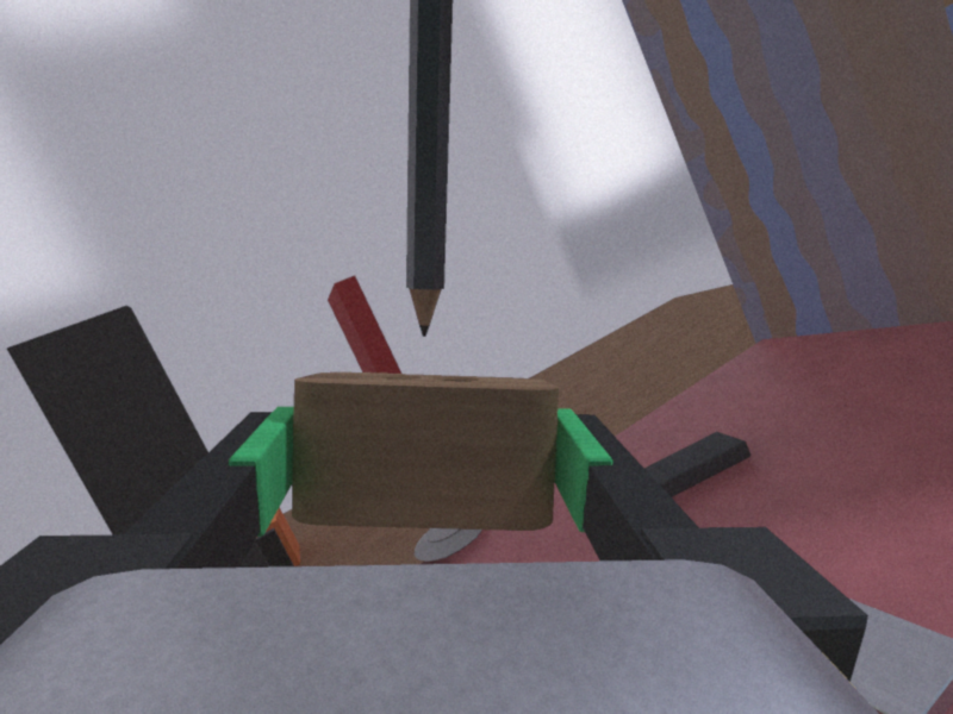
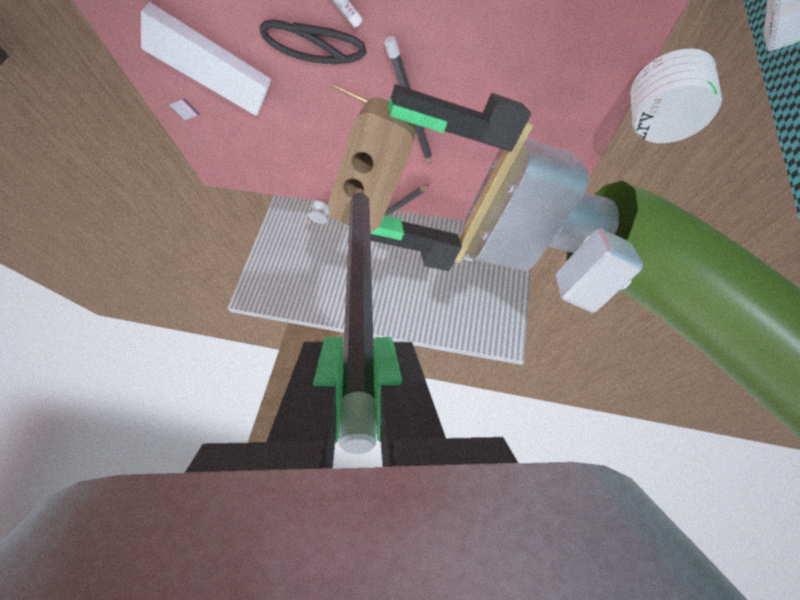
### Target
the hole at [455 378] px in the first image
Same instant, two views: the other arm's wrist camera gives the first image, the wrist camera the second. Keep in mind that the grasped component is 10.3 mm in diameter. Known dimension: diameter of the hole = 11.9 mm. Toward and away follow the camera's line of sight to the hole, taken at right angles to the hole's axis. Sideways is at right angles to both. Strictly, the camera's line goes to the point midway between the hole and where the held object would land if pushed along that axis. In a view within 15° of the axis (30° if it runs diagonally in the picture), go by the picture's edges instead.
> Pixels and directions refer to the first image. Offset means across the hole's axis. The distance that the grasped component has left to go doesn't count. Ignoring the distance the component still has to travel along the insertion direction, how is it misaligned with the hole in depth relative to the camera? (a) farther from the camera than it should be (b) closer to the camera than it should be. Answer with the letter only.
b
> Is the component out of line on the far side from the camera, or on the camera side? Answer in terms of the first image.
On the camera side, 3 mm.
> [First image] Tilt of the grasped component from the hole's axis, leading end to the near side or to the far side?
far side
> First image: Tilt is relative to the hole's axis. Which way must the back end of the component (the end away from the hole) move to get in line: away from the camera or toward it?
Away from the camera
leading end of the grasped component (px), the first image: (424, 336)
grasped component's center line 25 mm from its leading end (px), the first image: (426, 242)
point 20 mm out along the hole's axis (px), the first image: (458, 307)
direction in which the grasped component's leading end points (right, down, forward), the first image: [-0.04, 0.98, 0.21]
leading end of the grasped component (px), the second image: (359, 188)
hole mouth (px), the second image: (362, 163)
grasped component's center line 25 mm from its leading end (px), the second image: (359, 212)
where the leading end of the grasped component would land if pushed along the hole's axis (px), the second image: (363, 180)
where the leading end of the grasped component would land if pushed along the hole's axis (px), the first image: (422, 378)
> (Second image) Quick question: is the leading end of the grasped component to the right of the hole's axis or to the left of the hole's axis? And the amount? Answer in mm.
4 mm right
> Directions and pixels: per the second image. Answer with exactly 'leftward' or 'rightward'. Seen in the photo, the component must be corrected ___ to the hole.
leftward
